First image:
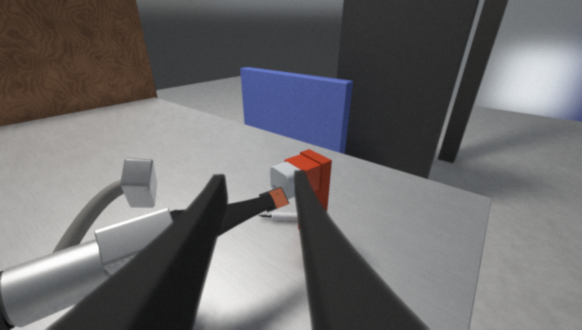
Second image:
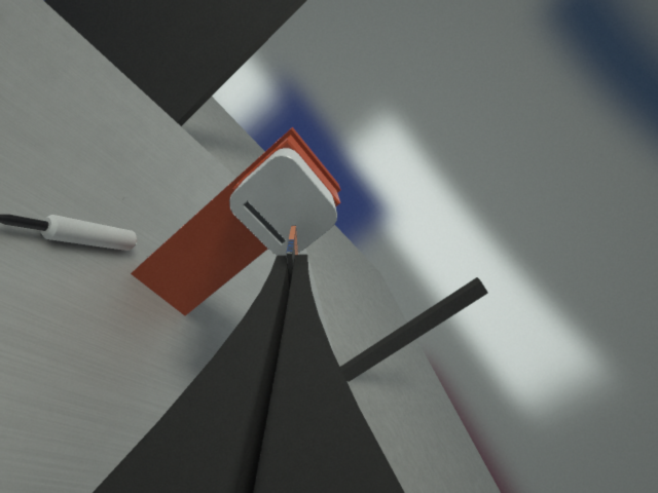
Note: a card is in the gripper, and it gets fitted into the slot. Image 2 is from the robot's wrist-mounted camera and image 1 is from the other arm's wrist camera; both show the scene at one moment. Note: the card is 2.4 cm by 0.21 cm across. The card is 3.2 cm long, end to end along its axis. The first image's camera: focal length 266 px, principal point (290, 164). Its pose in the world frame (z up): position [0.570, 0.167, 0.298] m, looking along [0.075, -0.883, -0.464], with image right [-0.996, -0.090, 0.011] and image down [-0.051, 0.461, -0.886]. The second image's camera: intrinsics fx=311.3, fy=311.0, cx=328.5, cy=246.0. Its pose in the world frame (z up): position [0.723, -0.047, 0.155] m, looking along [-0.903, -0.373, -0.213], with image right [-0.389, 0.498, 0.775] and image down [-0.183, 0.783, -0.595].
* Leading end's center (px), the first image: (285, 195)
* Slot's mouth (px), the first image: (278, 190)
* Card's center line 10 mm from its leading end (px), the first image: (278, 197)
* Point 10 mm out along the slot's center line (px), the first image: (272, 192)
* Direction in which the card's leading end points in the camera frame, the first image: [0.81, -0.24, 0.54]
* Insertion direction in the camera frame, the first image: [0.78, -0.28, 0.55]
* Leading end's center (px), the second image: (295, 250)
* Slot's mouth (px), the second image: (265, 223)
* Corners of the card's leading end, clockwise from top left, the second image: (291, 225), (296, 225), (299, 273), (295, 273)
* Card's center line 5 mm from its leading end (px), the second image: (295, 254)
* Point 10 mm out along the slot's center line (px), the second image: (262, 231)
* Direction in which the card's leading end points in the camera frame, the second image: [-0.06, -0.37, 0.93]
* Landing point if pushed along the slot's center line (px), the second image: (295, 247)
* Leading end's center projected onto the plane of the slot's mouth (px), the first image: (286, 194)

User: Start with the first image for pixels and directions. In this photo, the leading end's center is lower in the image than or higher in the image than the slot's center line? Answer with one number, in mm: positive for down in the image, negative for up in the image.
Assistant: 9

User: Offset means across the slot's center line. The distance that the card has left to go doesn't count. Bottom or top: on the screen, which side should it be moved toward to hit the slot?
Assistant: top

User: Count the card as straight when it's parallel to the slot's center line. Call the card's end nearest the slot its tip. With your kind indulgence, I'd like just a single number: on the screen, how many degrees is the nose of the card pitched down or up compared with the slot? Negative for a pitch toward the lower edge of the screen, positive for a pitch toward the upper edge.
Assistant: -2°

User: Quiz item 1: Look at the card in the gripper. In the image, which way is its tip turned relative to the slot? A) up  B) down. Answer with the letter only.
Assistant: B

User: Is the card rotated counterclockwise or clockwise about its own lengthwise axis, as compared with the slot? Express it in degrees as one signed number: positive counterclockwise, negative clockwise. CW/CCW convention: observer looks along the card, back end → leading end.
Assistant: -37

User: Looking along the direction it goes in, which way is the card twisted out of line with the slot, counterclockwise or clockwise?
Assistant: It's twisted 37° clockwise out of line.

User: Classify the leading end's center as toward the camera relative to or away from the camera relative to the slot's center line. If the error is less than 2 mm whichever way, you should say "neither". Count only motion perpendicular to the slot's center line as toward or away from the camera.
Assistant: Toward

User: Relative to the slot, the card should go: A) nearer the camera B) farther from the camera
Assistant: B
